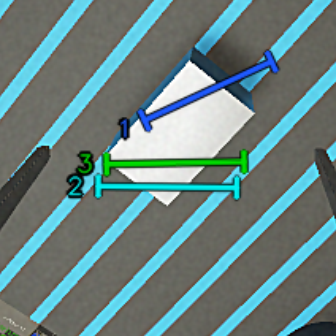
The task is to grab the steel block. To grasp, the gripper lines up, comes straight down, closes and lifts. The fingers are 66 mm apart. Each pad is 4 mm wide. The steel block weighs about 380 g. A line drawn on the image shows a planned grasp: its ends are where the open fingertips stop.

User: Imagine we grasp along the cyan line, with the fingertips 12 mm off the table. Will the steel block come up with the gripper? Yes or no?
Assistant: No
